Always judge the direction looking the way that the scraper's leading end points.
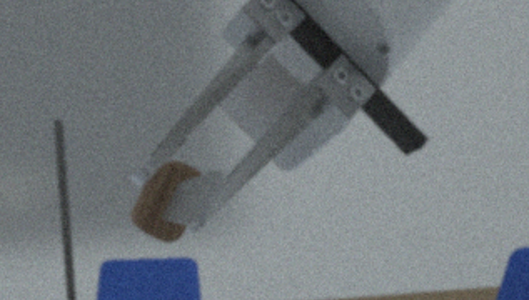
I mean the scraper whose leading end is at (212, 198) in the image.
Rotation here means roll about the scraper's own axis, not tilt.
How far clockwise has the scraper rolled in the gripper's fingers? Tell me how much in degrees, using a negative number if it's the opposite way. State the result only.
17.4
